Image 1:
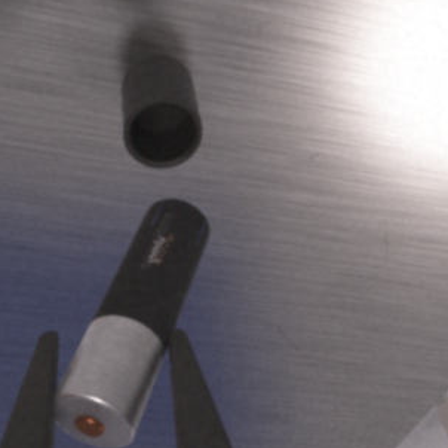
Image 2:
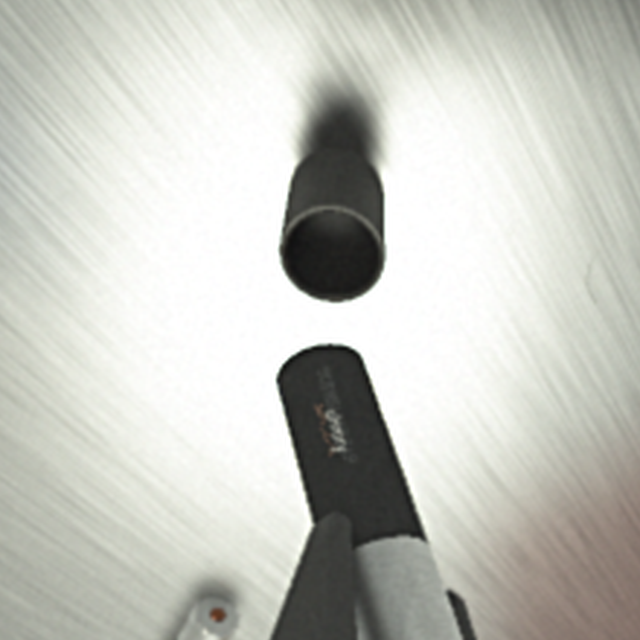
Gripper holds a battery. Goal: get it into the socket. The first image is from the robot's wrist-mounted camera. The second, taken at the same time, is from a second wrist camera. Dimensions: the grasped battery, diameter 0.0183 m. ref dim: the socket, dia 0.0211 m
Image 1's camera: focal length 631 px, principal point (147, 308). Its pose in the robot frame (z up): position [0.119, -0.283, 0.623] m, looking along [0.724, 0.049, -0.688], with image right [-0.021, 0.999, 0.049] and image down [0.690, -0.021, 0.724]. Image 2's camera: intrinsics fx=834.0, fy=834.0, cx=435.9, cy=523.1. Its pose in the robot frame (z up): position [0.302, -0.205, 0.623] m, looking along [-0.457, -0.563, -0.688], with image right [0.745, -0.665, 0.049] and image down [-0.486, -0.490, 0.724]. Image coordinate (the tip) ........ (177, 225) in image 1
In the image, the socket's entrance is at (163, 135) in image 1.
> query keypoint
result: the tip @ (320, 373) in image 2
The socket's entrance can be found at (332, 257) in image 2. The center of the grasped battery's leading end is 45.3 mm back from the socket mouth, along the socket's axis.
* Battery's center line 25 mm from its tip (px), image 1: (149, 289)
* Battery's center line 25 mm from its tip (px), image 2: (353, 478)
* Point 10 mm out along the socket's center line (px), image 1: (165, 153)
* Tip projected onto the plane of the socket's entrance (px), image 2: (329, 255)
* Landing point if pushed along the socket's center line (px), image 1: (165, 135)
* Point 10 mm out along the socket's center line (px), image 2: (330, 280)
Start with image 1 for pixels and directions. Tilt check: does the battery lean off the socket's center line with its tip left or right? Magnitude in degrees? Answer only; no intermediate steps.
20° right
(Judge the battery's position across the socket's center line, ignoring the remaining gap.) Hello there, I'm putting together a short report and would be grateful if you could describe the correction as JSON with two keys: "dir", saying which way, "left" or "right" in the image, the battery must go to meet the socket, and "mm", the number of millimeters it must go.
{"dir": "left", "mm": 1}
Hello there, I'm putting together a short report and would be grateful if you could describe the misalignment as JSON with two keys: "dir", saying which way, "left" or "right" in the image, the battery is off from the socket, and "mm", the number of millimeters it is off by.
{"dir": "right", "mm": 1}
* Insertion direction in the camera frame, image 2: [-0.05, -0.72, 0.69]
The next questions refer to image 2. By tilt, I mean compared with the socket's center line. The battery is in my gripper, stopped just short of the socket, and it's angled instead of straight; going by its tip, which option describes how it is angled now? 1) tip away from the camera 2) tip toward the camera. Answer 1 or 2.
2
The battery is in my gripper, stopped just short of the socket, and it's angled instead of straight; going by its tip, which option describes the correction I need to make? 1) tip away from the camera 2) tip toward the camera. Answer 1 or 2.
1
